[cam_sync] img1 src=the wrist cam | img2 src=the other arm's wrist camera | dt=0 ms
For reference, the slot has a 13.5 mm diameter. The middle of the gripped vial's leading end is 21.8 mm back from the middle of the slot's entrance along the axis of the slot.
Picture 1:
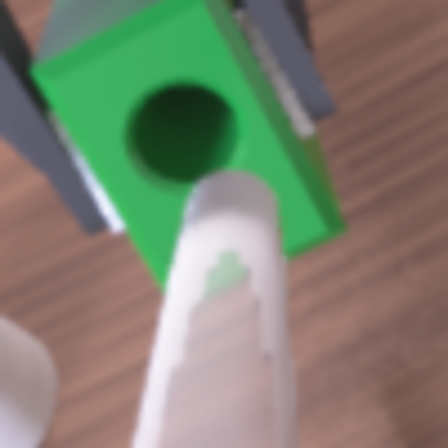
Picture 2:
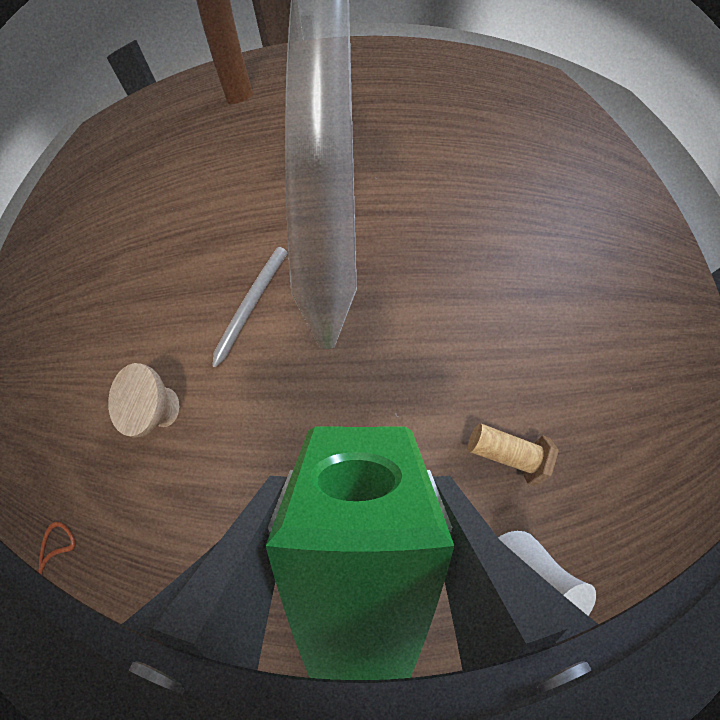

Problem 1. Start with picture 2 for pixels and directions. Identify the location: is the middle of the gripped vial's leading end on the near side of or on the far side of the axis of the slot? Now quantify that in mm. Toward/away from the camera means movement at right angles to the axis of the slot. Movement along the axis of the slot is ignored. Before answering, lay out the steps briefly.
Picture 2: tip at (327, 346), slot at (356, 473)
Picture 1: tip at (233, 198), slot at (186, 136)
Let g be the gap along the axis, d the offset away from picture 2's camera, and s the offset to the right in picture 2
s ≈ -4.4 mm
In picture 2 it looks 19.3 mm out along the axis: 0.84 g + 0.54 d + 0.03 s = 19.3
In picture 1 it looks 7.0 mm out along the axis: 0.33 g + 0.82 d + 0.47 s = 7.0
Solving: g = 21.6 mm, d = 2.4 mm
Final answer: 2.4 mm to the far side

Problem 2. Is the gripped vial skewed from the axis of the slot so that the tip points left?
no

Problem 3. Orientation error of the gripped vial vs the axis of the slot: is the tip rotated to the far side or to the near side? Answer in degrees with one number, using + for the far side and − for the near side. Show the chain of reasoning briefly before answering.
Tip at (327, 346)
50 mm back along its center line: (318, 47)
If it were straight, that would be at (331, 75)
The difference has a component of 30.6 px to the near side
At about 3.55 px/mm, that's 30.6 / 3.55 = 8.6 mm
Its rear end leans asin(8.6 / 50) = 10° that way, so its tip points to the far side
Final answer: 10
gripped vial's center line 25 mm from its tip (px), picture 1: (229, 256)
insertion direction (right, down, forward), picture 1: [-0.04, -0.27, 0.96]
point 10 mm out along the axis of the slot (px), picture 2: (356, 421)
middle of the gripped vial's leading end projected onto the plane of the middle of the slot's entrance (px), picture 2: (331, 467)
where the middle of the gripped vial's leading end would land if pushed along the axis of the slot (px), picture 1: (225, 133)
